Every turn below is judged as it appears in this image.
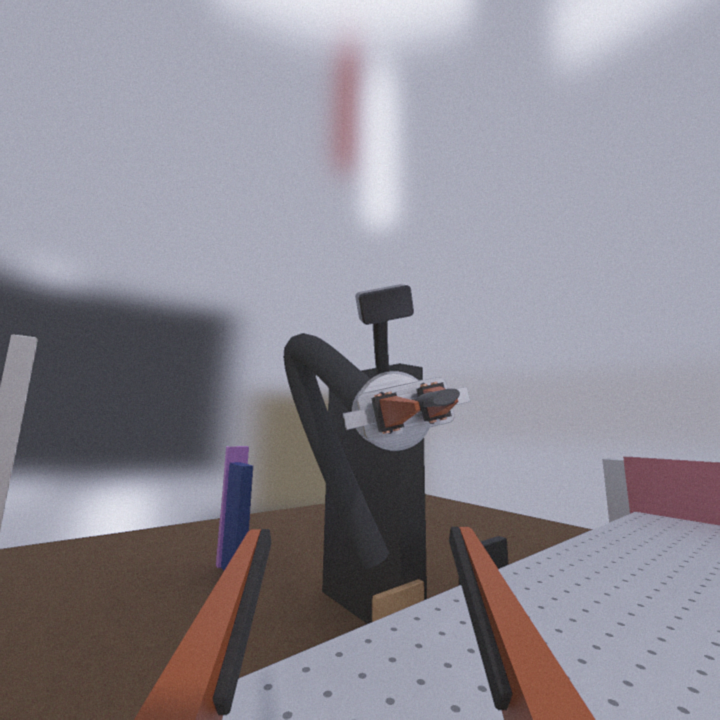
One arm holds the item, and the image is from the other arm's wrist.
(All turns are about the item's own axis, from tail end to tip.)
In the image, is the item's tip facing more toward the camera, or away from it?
toward
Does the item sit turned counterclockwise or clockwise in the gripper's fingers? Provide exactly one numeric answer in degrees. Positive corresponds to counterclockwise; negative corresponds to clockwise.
8
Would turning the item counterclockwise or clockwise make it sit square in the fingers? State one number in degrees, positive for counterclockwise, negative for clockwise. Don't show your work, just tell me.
-8
